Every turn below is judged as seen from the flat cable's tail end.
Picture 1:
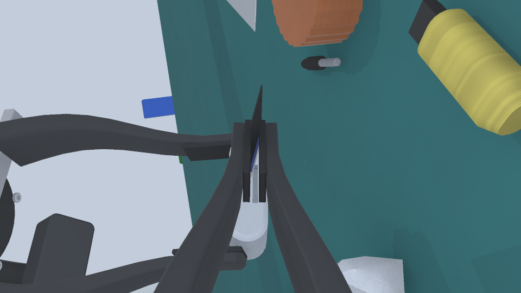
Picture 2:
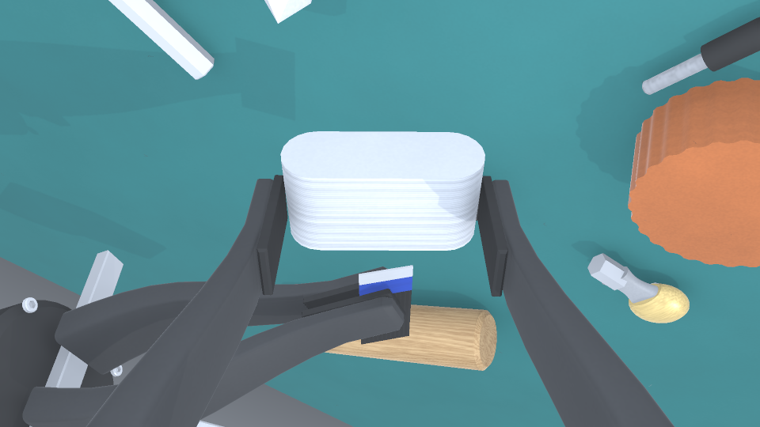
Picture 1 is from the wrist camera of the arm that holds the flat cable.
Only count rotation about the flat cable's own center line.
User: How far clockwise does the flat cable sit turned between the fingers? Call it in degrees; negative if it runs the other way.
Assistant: 12.5
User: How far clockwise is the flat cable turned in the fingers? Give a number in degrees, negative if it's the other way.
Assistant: 12.5
